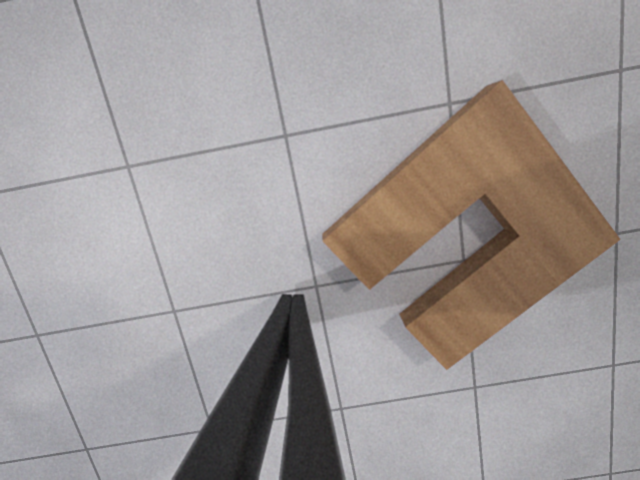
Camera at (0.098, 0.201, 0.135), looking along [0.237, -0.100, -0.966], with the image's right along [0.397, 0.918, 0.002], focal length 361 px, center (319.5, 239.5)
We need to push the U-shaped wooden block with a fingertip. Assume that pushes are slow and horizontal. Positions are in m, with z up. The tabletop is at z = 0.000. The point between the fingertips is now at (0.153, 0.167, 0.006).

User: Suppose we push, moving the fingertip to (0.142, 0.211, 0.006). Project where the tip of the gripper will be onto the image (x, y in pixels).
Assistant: (389, 246)

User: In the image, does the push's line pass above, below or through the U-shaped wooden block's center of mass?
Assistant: Above it

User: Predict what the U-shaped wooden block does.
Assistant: It slides, and turns clockwise by about 10° (seen from above).
